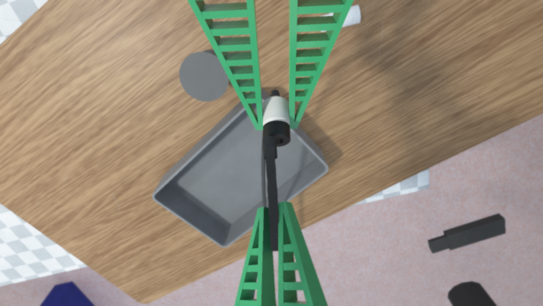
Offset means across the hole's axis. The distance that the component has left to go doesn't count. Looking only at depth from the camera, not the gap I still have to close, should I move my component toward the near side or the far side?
Toward the far side.

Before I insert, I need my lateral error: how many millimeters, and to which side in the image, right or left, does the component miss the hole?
3.7 mm, left

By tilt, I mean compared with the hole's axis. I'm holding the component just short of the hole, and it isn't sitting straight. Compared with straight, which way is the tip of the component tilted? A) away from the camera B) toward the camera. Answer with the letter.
B

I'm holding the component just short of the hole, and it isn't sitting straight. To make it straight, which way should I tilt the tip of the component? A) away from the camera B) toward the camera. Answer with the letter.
A

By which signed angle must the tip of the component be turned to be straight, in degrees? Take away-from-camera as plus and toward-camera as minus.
+5.3°

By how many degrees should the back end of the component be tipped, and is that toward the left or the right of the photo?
2.1°, toward the left.

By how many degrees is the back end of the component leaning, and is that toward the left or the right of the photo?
2.1°, toward the right.
